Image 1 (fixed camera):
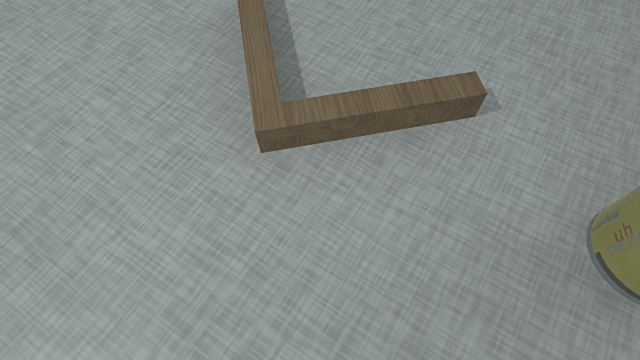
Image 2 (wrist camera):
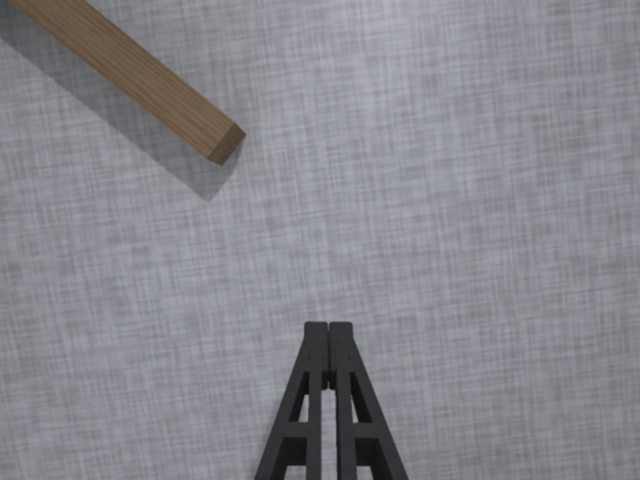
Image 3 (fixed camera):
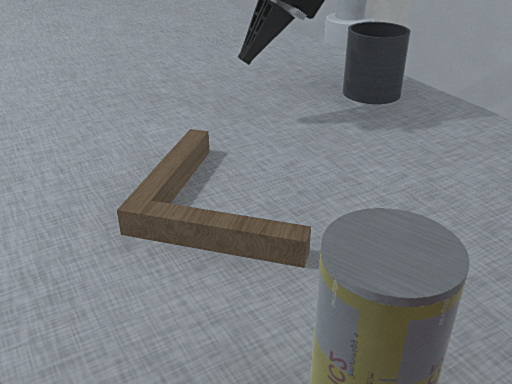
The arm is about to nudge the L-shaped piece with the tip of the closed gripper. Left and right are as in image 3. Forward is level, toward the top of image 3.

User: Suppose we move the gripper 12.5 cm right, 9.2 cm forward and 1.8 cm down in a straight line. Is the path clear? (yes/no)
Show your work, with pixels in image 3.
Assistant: Path of the gripper's tip: (243, 61) to (340, 52)
Height above the table: 7.8 cm to 6.0 cm
After 13.5 cm, a finger hits the mug at (355, 34).
Answer: no
